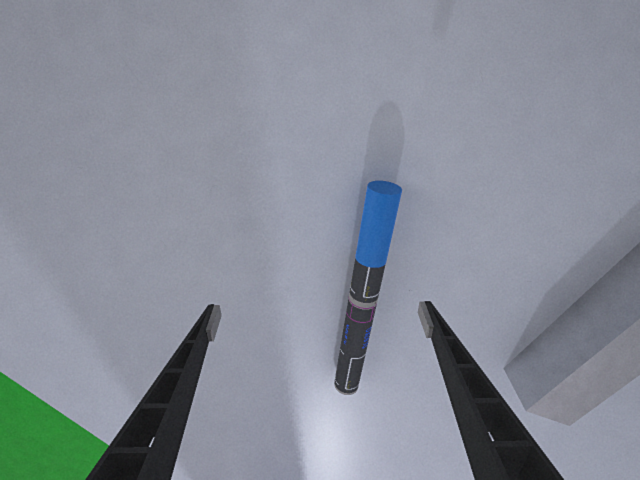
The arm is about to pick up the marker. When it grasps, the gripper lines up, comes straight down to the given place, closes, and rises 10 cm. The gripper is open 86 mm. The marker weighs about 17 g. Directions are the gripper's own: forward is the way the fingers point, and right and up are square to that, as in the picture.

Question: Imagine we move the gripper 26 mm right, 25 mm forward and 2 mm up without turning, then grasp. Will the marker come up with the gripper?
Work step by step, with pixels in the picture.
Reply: Open fingertips: (284, 272) and (460, 269)
Their height above the table: 20 mm
Way in: clear.
Between the pads: nothing. They close 4 mm short of it.
Answer: No.

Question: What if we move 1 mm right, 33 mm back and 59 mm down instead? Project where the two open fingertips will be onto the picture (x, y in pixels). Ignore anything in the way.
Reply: (225, 461) and (420, 457)

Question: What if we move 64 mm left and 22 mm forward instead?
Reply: (99, 281) and (276, 278)

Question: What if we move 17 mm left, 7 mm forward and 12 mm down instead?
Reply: (191, 319) and (374, 316)
